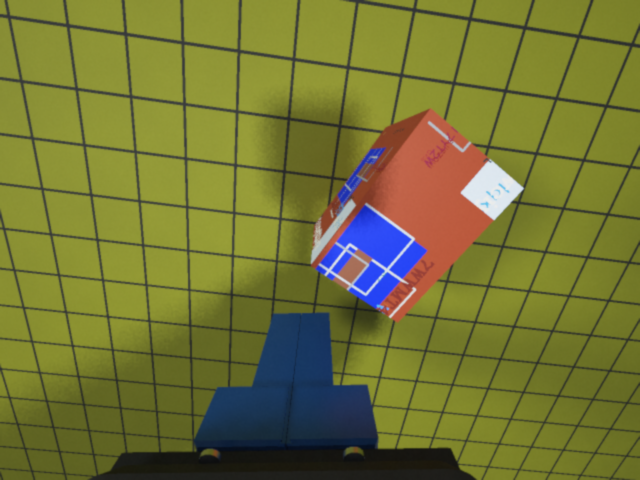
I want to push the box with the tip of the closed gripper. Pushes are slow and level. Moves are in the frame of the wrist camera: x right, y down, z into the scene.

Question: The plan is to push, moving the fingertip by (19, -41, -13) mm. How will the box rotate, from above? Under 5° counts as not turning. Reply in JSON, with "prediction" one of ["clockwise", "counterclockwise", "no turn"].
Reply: {"prediction": "clockwise"}

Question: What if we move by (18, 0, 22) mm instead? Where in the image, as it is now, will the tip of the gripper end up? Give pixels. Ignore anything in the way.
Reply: (335, 313)

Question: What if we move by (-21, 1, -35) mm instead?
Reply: (236, 360)

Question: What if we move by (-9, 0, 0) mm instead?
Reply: (284, 326)
